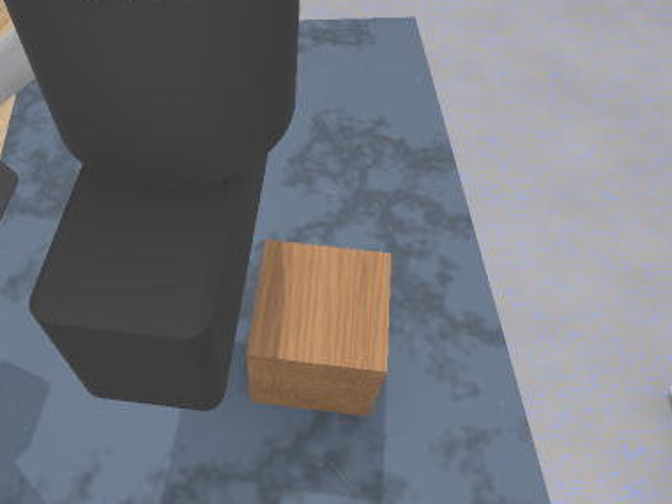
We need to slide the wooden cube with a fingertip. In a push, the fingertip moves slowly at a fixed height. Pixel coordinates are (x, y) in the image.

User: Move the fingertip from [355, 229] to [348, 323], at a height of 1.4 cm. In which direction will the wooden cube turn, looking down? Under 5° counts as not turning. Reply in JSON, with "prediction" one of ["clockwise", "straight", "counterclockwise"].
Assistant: {"prediction": "clockwise"}
